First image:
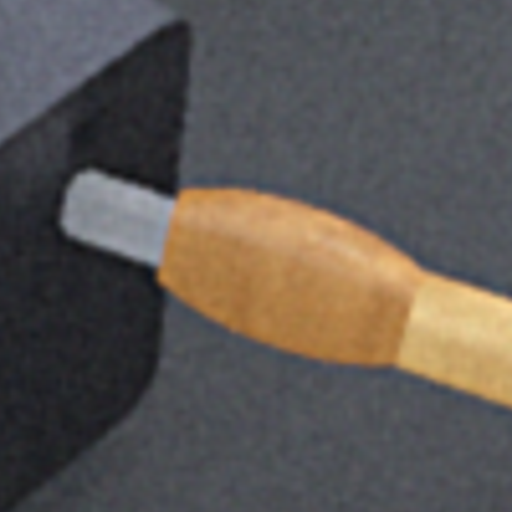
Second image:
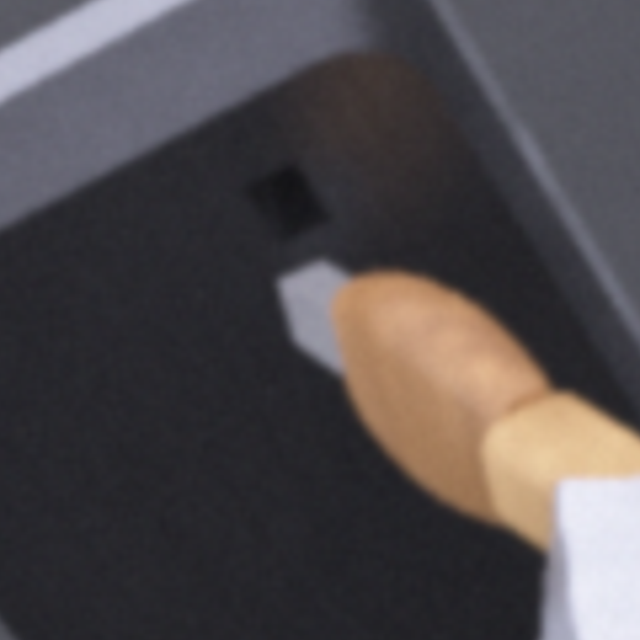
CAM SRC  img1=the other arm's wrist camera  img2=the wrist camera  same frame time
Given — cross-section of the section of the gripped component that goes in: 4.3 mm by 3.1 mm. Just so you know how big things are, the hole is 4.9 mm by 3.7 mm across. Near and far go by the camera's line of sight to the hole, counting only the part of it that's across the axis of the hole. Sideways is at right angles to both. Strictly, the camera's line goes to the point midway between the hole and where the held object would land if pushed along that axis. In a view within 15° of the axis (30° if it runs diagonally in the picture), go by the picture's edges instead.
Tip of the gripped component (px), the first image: (69, 199)
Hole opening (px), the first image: (86, 134)
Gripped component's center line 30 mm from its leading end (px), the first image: (422, 323)
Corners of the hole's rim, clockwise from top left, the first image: (70, 129), (104, 104), (102, 139), (68, 165)
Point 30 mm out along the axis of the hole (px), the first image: (355, 376)
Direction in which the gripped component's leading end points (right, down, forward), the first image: [-0.93, -0.31, 0.20]
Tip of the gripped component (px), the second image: (302, 296)
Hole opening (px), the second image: (288, 204)
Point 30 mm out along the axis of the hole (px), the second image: (331, 494)
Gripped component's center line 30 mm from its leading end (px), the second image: (546, 464)
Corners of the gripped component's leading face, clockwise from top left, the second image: (279, 280), (313, 265), (325, 313), (291, 328)
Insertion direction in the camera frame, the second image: [-0.04, -0.58, 0.81]
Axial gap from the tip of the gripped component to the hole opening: 1 mm
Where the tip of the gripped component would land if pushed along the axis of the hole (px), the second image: (301, 289)
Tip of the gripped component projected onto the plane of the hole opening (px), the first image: (62, 192)
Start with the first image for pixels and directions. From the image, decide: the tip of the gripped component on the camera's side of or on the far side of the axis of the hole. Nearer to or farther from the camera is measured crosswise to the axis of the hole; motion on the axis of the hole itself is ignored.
Far side
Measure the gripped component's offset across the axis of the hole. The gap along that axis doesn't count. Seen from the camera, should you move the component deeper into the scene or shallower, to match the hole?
Shallower
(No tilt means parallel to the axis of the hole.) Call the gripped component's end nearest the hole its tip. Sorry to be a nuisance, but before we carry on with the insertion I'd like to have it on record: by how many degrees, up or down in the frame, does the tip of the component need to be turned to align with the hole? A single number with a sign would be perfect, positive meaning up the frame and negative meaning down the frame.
+23°
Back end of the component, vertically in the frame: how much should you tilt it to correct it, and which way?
23°, down
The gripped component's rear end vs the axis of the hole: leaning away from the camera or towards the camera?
Away
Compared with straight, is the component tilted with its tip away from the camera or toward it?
It's tilted with its tip toward the camera.
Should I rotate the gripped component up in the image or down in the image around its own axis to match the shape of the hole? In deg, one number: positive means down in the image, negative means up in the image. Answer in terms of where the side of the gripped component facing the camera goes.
18
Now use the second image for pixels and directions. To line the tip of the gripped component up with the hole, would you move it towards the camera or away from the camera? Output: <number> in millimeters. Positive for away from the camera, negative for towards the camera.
-6
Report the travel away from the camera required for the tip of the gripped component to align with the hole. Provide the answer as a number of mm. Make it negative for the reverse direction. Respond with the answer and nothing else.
-6
